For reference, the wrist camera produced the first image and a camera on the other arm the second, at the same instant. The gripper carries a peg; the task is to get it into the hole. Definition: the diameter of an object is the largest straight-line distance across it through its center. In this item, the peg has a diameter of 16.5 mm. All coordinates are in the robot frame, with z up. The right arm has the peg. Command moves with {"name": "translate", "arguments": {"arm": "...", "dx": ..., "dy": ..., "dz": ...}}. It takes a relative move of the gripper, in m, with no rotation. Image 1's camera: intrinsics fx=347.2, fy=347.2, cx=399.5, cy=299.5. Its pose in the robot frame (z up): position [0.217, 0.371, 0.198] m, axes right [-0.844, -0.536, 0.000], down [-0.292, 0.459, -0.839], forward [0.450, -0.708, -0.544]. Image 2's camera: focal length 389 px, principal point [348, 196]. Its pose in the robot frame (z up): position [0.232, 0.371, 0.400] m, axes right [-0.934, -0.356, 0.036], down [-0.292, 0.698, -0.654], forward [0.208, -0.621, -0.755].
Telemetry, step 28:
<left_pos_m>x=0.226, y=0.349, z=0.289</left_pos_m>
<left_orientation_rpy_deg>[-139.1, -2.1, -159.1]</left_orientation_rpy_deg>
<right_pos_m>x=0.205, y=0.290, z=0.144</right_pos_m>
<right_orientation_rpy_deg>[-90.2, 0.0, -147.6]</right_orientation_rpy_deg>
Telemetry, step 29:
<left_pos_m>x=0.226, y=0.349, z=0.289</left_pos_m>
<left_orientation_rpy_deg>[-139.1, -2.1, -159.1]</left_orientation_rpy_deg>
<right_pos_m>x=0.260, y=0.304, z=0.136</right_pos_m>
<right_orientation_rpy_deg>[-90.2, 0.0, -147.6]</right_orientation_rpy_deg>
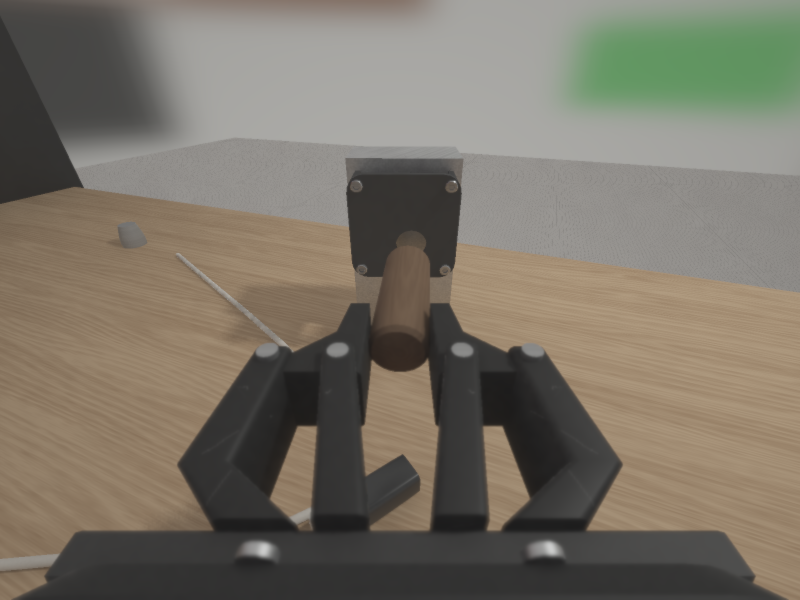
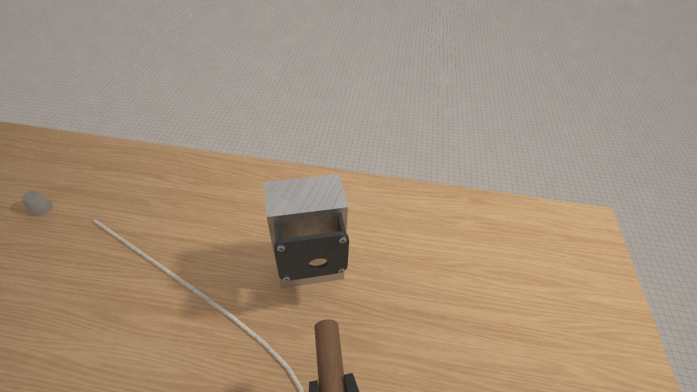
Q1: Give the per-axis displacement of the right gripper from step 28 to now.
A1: x=0.055, y=0.014, z=-0.008
